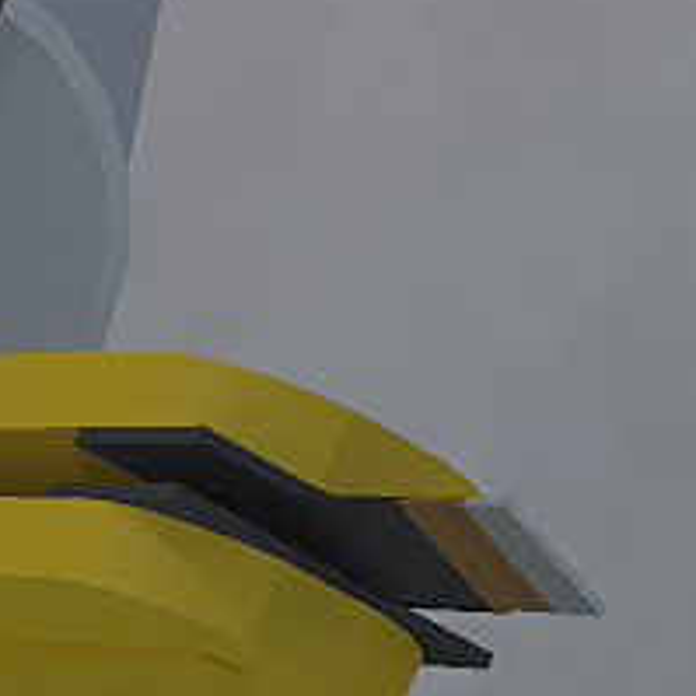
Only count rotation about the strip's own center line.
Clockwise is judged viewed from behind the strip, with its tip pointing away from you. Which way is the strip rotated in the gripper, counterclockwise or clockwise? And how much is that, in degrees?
17° counterclockwise
